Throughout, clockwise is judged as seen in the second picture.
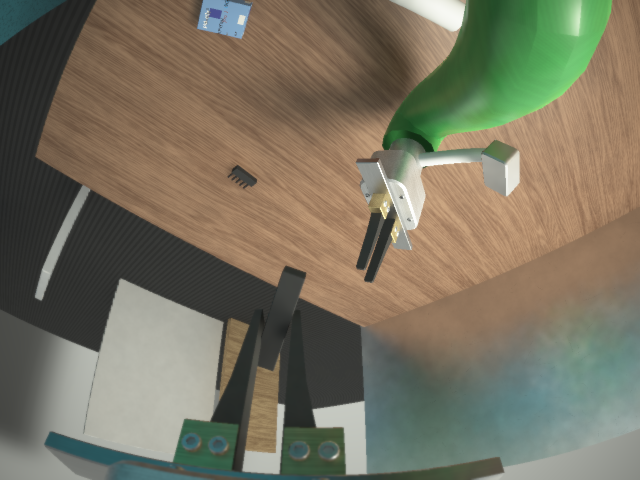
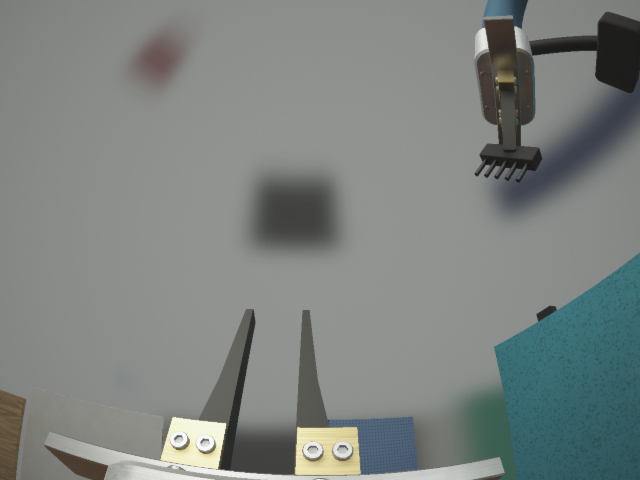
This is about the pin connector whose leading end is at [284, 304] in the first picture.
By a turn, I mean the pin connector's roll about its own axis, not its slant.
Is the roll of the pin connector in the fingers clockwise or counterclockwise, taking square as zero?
counterclockwise
